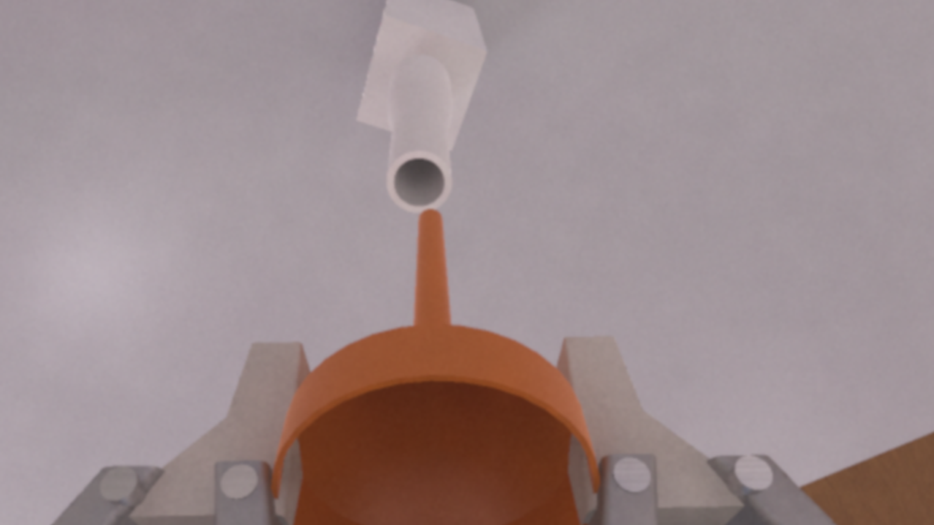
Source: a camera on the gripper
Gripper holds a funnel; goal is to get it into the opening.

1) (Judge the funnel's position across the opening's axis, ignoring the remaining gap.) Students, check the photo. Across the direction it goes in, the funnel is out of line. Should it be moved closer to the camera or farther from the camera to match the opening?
Farther
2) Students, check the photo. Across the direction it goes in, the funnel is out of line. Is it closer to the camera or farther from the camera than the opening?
Closer
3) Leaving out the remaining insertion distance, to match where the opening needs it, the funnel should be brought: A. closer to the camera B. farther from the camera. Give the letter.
B
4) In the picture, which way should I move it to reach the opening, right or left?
left
